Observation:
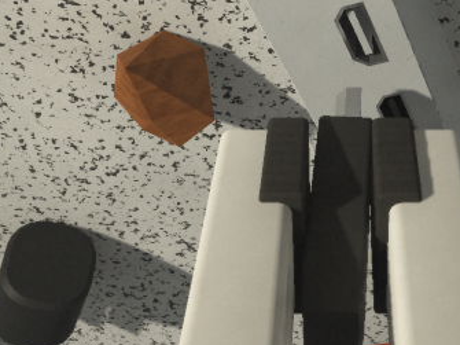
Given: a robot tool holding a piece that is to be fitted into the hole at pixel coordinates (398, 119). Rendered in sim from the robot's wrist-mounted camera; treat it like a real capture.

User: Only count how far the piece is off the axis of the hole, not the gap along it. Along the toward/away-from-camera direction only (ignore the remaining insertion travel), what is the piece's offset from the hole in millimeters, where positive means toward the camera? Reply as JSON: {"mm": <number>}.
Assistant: {"mm": 10.2}
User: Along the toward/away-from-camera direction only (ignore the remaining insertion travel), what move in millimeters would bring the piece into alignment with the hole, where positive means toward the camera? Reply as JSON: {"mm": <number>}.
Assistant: {"mm": -10.2}
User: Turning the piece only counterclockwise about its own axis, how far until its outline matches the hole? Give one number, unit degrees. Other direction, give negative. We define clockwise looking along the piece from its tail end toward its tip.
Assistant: 19
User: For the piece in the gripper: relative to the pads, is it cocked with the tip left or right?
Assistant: Right
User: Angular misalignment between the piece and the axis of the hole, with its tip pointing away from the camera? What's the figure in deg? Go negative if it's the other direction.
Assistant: 7
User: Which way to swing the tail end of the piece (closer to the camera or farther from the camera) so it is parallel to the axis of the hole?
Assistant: Farther
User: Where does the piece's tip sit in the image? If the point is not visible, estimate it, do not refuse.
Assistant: [348, 115]
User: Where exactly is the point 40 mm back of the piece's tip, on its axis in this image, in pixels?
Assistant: [334, 289]
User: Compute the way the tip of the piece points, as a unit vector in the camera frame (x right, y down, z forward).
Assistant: [0.06, -0.64, 0.76]
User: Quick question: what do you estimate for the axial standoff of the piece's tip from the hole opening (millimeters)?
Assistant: 7.2 mm
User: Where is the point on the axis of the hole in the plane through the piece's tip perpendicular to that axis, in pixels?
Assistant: [399, 148]
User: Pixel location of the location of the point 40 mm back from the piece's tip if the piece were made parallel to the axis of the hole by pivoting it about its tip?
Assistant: [350, 309]
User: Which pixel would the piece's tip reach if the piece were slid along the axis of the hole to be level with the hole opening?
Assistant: [348, 86]
